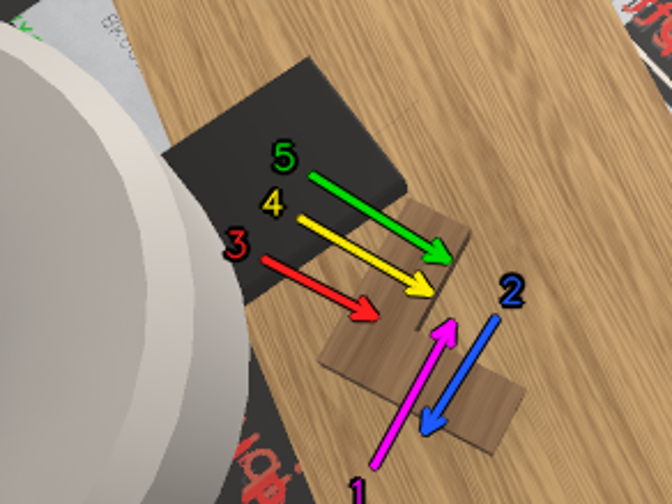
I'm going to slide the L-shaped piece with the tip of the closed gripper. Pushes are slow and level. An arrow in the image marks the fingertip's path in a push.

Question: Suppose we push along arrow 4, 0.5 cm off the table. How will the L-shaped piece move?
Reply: It slides, and turns clockwise by about 30° (seen from above).
